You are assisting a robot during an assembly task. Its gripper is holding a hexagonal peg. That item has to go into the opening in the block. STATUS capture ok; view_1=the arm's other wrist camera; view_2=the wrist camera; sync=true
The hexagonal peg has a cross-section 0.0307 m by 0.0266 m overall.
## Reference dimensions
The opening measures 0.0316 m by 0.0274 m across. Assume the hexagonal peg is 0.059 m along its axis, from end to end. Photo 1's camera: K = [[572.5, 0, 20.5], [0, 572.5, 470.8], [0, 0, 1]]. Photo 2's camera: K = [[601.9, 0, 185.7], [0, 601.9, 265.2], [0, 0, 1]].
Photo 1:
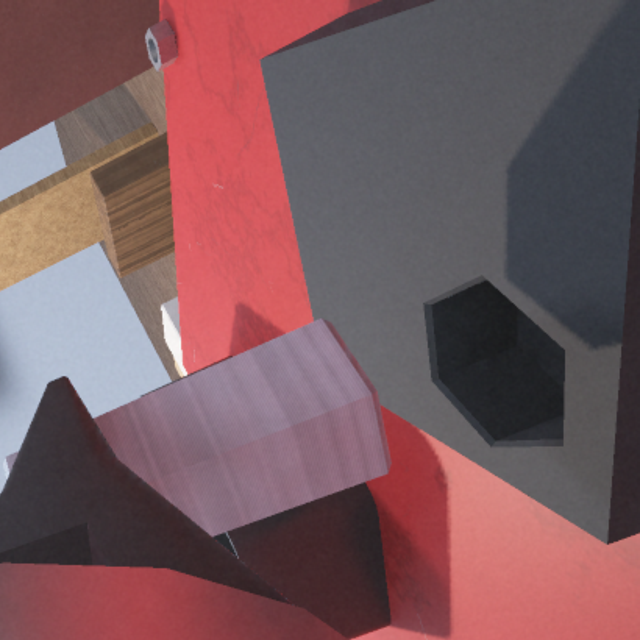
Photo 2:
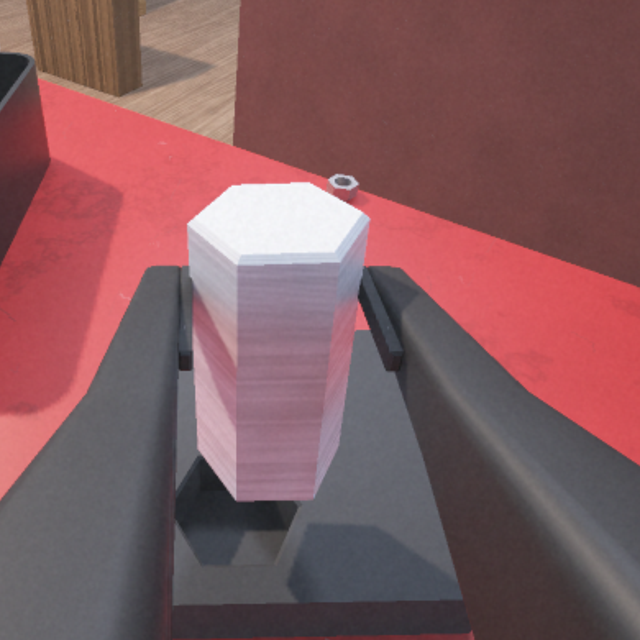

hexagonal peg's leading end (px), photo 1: (347, 394)
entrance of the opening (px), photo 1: (486, 368)
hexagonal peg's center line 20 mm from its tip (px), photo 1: (231, 440)
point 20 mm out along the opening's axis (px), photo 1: (369, 417)
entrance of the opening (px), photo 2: (234, 506)
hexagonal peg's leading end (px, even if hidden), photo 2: (267, 451)
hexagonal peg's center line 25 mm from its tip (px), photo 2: (271, 366)
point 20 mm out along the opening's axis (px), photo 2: (238, 459)
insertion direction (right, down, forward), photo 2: [0.00, 0.78, 0.63]
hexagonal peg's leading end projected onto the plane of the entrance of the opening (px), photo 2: (260, 506)
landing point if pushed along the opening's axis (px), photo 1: (485, 335)

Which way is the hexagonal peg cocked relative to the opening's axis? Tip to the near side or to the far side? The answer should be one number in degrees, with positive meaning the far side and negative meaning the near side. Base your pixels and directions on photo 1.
-6

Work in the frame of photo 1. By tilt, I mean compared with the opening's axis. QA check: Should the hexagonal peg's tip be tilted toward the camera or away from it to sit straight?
The tip should be tilted 6° away from the camera.

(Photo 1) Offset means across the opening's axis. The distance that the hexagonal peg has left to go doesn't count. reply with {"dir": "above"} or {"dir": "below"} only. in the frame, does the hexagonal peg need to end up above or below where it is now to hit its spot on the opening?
{"dir": "below"}

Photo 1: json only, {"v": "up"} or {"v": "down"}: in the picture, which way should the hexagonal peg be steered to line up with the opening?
{"v": "down"}

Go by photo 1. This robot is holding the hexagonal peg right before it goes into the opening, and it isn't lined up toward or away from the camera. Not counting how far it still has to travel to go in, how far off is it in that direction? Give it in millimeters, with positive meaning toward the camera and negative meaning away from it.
+3.7 mm

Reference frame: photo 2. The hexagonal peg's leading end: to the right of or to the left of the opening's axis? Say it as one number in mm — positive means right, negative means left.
6.1

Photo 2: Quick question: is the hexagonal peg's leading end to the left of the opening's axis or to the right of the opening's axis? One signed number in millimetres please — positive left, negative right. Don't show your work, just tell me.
-6.1
